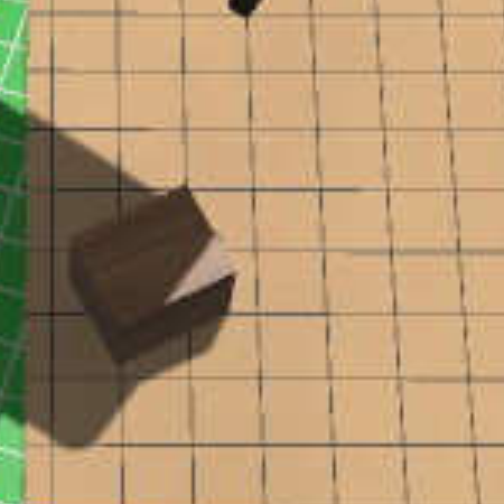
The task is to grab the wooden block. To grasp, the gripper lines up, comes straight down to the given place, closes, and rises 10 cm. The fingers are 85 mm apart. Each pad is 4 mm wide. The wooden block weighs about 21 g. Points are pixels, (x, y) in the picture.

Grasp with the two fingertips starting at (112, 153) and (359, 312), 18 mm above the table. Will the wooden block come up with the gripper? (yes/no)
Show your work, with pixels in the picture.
Way in: clear.
The fingers overlap it by 13 mm from their tips.
They only catch its edge, so the first finger pushes it aside.
Answer: no
